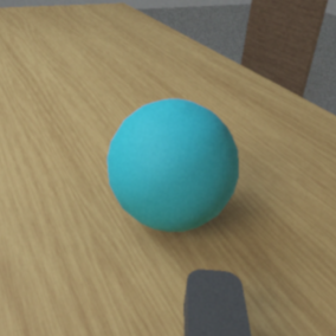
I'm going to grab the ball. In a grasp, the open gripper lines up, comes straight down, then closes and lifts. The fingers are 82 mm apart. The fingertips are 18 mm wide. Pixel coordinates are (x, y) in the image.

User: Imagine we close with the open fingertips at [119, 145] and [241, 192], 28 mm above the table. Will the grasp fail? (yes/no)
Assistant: no
